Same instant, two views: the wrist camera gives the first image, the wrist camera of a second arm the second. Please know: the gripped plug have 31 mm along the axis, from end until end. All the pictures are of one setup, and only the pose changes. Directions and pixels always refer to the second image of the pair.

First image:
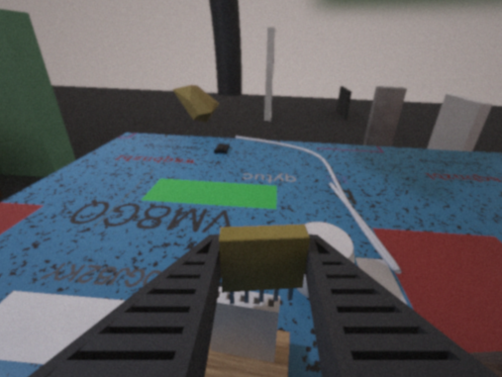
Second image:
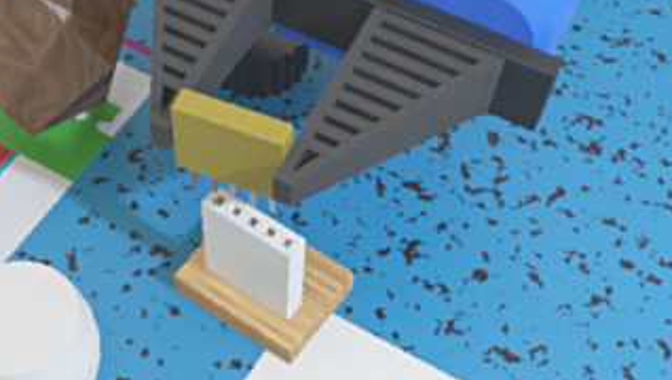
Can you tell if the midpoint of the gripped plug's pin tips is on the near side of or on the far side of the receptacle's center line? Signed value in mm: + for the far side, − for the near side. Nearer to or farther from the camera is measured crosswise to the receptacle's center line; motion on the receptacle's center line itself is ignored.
5.4
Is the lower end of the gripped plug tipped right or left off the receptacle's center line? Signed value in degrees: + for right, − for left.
0

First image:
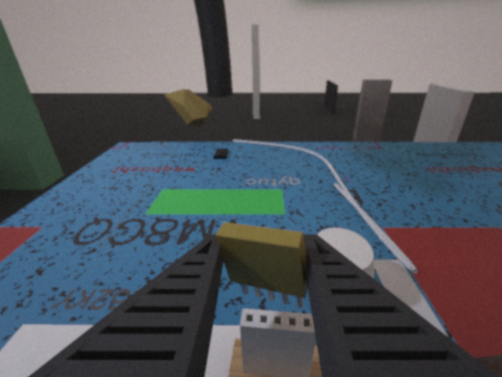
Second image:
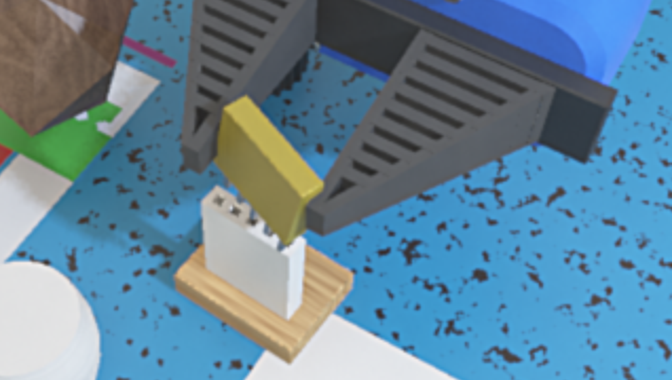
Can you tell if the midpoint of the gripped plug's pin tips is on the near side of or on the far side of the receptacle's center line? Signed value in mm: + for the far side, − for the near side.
-3.6
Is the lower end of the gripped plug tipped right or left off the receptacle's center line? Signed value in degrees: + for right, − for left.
-8

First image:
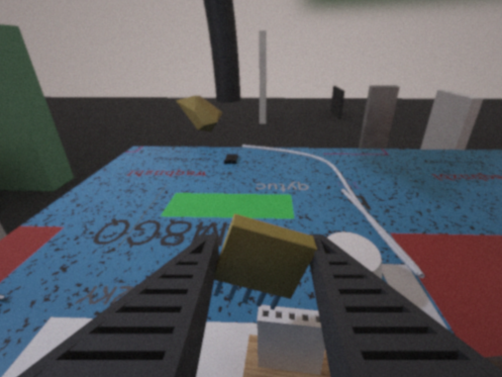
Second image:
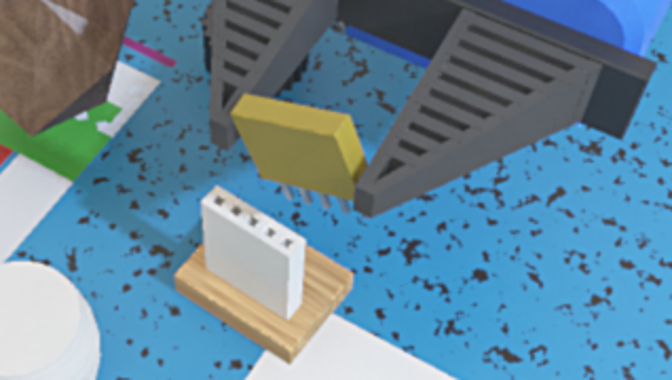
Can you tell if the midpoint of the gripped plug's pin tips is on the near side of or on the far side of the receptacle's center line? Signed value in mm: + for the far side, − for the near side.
-4.5
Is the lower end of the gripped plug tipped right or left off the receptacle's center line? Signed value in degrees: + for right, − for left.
19

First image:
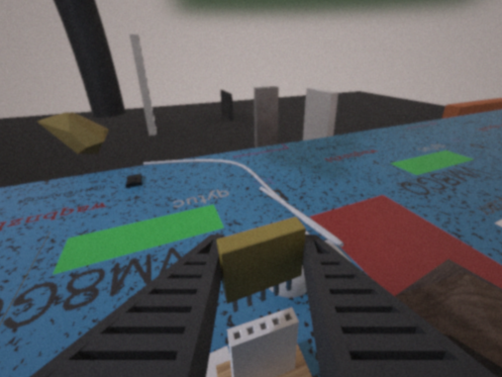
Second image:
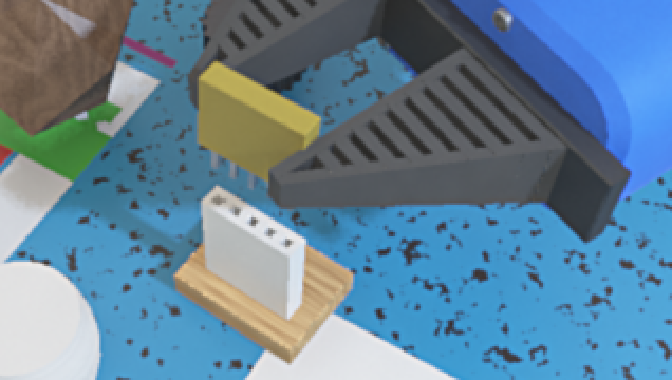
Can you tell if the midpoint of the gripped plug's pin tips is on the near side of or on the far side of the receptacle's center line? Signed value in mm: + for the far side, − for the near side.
-0.2
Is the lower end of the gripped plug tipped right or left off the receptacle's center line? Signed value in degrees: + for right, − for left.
-3

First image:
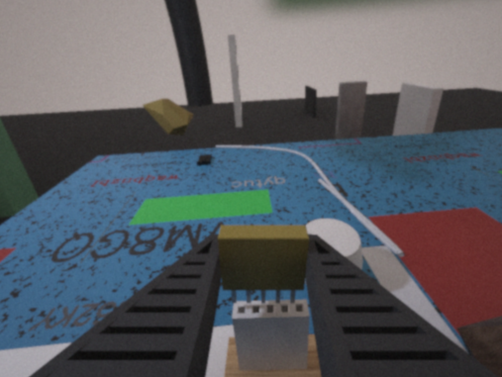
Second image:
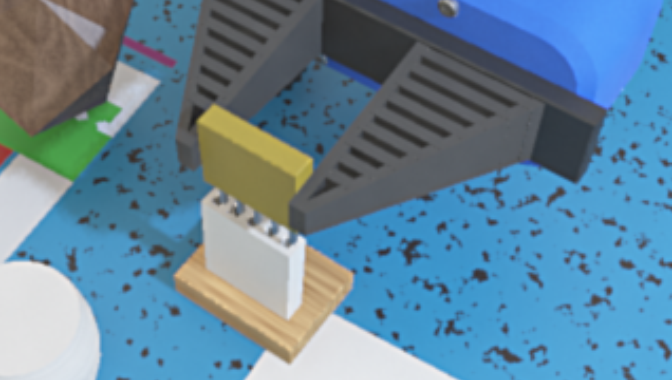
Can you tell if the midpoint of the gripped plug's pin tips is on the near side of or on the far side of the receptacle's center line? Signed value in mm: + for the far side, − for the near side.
-2.1
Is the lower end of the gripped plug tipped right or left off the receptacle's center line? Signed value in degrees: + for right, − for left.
2

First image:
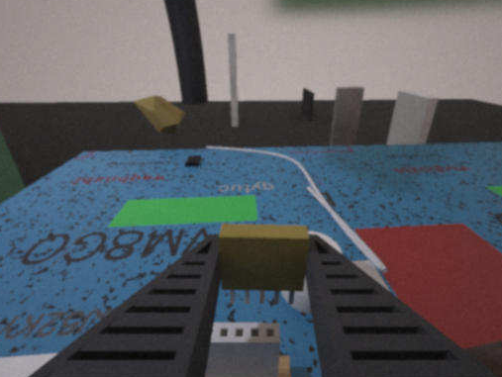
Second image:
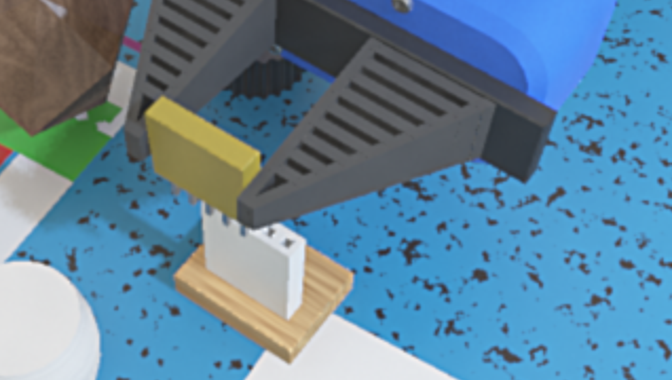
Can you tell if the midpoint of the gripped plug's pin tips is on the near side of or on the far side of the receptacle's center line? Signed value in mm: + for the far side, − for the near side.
-0.9
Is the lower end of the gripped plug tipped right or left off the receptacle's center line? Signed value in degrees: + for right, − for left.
1
